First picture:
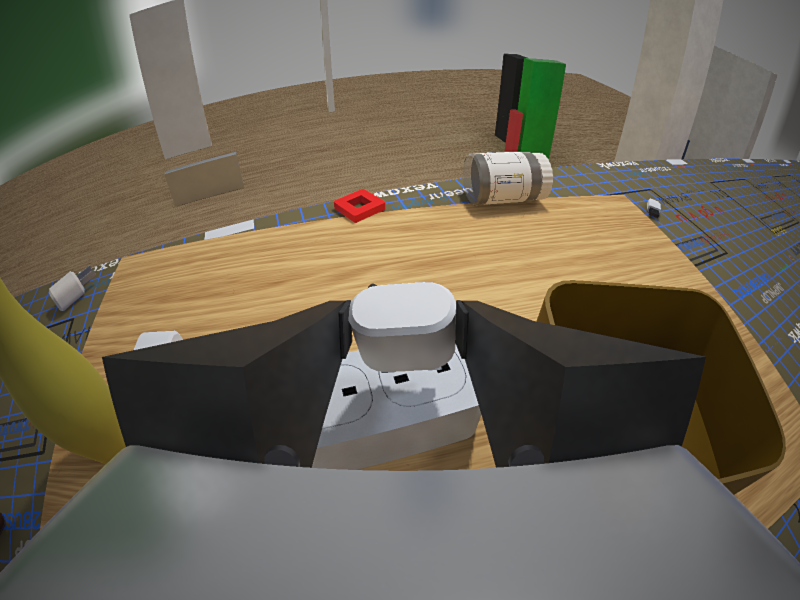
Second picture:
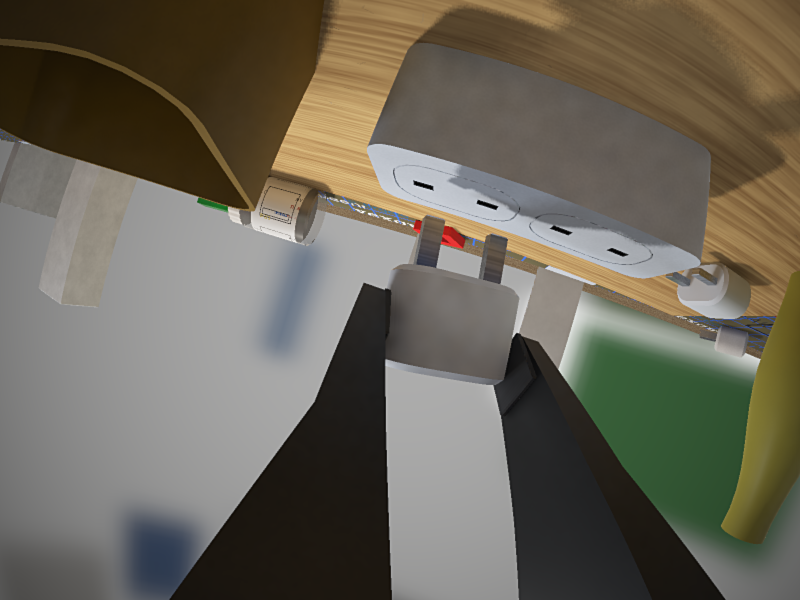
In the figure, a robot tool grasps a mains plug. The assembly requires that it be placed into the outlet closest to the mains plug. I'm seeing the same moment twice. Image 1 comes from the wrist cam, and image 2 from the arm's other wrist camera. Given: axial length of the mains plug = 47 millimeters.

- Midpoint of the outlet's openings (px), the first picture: [422, 373]
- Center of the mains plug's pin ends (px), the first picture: [411, 368]
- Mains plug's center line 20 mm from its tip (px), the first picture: [407, 344]
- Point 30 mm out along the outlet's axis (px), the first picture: [424, 335]
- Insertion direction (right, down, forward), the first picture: [0.00, 0.70, 0.71]
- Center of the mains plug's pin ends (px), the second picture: [466, 227]
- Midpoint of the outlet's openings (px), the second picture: [455, 194]
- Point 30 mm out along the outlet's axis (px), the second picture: [427, 280]
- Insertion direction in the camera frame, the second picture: [0.31, -0.95, 0.03]
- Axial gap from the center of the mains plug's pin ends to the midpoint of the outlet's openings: 9.9 mm
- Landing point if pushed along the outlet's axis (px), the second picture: [475, 199]
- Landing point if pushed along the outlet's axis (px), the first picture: [410, 379]
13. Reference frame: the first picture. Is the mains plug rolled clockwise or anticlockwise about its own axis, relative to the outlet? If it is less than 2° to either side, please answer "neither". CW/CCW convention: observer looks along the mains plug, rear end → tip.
Clockwise
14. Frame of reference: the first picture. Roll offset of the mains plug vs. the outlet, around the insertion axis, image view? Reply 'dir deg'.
cw 17
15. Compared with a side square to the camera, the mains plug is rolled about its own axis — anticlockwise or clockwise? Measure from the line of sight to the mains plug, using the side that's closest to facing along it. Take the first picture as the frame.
Clockwise
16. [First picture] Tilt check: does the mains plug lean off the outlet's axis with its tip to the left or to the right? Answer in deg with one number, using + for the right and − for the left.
6
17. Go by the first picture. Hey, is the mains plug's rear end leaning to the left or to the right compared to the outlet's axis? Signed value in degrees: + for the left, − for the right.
6
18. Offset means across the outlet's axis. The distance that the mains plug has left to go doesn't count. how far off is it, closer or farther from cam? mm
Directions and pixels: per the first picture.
closer, 4.2 mm
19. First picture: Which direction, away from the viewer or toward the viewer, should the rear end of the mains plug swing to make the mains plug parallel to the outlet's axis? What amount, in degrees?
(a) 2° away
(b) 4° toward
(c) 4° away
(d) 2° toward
c
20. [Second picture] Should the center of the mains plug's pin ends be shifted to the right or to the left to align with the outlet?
Left
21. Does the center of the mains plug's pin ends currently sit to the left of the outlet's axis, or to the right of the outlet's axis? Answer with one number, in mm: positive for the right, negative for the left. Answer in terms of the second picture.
6.6
